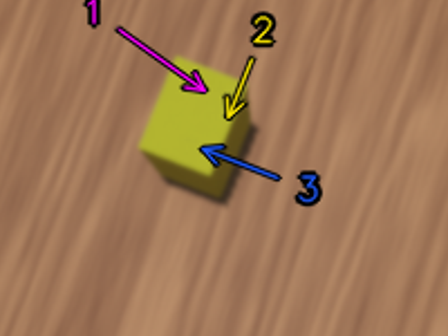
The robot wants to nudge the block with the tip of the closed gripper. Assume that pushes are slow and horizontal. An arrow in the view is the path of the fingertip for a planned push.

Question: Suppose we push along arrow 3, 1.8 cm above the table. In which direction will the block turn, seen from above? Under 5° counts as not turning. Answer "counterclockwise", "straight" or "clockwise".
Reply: clockwise
